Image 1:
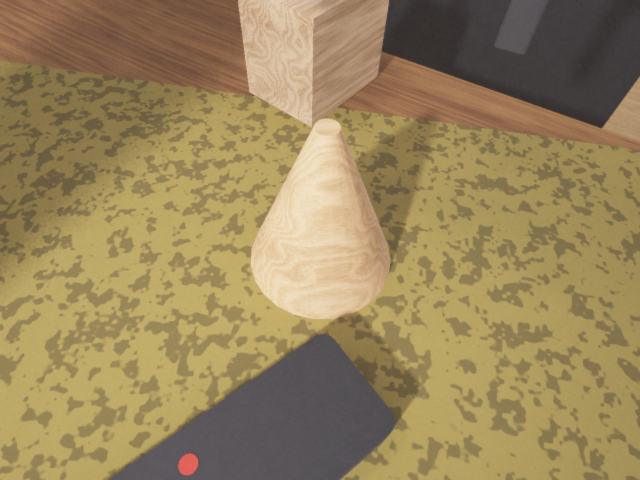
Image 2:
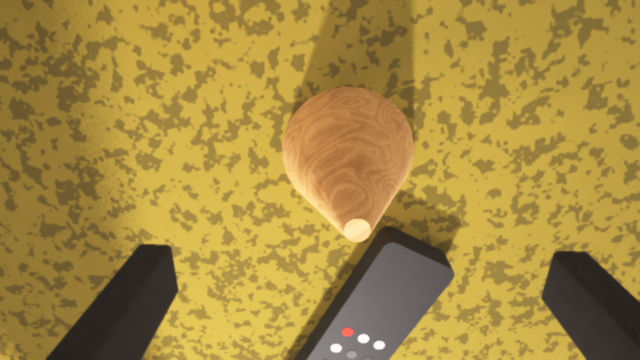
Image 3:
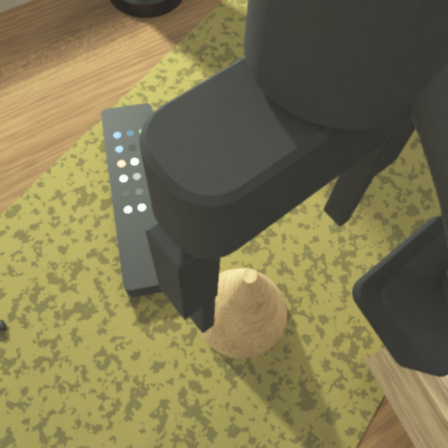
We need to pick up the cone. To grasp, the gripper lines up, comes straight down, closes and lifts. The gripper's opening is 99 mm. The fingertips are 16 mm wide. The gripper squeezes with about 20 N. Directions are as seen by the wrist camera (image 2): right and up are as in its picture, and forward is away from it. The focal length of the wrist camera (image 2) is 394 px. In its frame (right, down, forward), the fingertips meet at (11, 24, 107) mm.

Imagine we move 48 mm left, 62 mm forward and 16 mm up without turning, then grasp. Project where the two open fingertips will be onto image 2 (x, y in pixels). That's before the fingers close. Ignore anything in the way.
(117, 197) and (347, 200)

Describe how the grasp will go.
A finger hits the cone on the way in.

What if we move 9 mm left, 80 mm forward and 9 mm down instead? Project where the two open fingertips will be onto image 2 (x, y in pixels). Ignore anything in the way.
(218, 248) and (427, 252)

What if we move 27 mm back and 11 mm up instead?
(130, 242) and (619, 250)

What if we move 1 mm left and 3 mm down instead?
(174, 278) and (539, 285)

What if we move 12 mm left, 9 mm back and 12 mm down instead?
(115, 319) and (512, 327)

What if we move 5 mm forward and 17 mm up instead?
(184, 202) and (532, 207)

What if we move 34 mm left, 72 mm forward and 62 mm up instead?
(161, 96) and (378, 97)

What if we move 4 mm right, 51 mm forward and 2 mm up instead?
(233, 233) and (481, 237)

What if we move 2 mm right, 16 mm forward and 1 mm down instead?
(201, 256) and (518, 262)
